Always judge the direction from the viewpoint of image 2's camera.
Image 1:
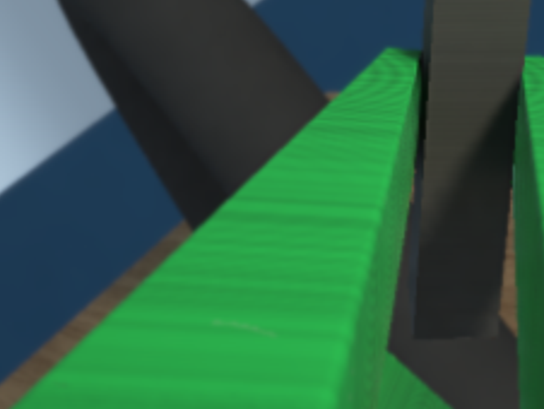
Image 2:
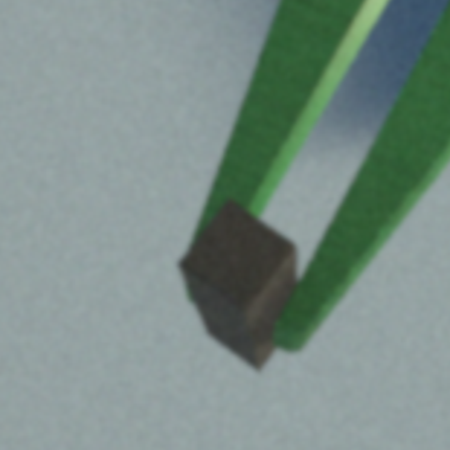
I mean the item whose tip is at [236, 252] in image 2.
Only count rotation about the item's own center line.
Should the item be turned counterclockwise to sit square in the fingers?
yes
